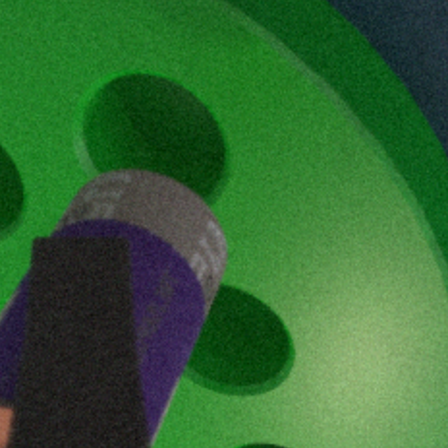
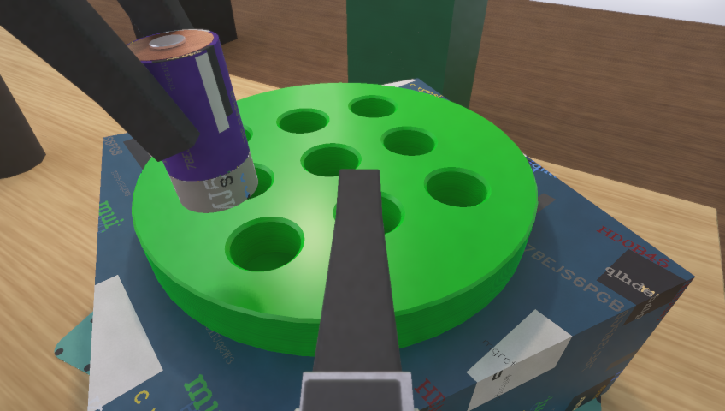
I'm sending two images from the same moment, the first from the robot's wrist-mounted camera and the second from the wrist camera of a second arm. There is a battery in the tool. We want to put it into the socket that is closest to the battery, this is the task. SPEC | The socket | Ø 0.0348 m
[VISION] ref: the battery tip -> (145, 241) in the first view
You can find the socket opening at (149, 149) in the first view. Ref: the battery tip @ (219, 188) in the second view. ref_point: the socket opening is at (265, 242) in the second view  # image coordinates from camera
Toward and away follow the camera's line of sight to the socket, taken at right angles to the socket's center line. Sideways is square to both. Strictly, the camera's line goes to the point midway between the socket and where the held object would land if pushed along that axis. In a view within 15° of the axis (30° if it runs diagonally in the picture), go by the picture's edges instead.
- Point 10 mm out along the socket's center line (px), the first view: (132, 173)
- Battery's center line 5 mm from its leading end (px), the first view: (137, 257)
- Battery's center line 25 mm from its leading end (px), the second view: (201, 137)
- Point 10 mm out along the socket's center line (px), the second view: (262, 227)
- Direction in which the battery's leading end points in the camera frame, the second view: [0.06, 0.77, 0.63]
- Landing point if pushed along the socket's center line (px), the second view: (235, 248)
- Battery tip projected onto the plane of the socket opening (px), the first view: (206, 146)
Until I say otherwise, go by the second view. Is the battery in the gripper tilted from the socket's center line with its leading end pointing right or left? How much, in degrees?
4 degrees right
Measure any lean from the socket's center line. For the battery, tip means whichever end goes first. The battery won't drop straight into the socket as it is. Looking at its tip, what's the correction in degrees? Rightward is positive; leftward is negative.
-4°
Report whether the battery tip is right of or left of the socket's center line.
Left
